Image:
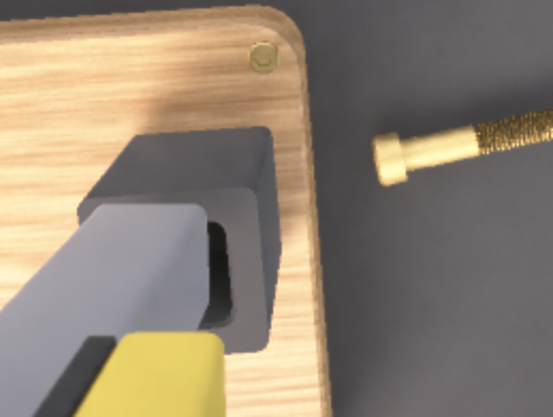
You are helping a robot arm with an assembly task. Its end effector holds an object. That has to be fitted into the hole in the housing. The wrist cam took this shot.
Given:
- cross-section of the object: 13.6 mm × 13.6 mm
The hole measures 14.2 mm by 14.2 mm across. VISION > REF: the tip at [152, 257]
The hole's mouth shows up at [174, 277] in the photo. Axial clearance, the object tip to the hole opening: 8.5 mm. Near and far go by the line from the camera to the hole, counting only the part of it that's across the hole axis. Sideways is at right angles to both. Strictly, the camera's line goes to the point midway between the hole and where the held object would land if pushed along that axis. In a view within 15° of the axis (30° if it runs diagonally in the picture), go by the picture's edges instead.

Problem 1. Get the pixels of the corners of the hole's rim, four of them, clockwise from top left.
[114, 229], [224, 221], [233, 322], [125, 331]
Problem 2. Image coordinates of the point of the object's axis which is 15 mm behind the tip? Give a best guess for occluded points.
[116, 311]
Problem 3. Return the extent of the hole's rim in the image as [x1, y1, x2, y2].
[114, 221, 233, 331]
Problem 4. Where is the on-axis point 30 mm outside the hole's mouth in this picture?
[123, 403]
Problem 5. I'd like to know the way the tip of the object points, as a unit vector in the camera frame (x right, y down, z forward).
[0.00, -0.16, 0.99]
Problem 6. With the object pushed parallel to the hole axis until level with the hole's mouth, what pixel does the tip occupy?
[165, 231]
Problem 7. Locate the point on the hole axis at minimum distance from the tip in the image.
[162, 306]
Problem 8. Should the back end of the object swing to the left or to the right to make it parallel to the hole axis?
Right
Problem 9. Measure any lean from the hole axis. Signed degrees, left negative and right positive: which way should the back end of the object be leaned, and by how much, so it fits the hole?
+3.5°
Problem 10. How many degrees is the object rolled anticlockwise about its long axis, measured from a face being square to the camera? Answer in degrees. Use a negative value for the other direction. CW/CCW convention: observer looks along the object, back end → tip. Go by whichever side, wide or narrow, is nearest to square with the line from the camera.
34.1
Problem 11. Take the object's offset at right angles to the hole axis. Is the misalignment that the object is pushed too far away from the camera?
No
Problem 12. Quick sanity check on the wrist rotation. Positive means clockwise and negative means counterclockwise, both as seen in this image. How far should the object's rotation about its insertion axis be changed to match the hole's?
-3.3°
